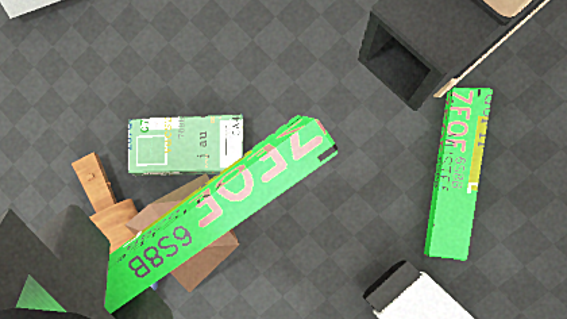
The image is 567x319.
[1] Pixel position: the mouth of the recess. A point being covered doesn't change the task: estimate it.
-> (394, 66)
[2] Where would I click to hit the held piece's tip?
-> (318, 130)
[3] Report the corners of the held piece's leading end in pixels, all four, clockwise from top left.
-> (302, 116), (318, 119), (337, 147), (319, 140)
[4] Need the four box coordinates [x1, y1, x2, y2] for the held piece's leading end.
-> [302, 116, 337, 147]
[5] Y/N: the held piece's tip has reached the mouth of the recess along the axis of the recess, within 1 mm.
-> No
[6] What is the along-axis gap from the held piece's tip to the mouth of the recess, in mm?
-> 15.1
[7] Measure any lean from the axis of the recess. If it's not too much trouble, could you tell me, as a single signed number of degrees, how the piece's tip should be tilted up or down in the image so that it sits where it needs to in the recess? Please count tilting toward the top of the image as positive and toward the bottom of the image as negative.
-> +8°
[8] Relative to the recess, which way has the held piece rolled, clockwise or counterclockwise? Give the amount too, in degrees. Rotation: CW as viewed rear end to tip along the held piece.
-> 20 degrees clockwise
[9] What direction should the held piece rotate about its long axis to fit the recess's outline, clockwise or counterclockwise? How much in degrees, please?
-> 20 degrees counterclockwise
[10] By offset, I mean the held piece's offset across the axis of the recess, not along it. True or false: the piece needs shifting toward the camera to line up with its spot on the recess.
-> True
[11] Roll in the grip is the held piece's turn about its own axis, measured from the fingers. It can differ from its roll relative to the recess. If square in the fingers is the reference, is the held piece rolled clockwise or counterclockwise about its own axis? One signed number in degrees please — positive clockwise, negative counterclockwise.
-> -9
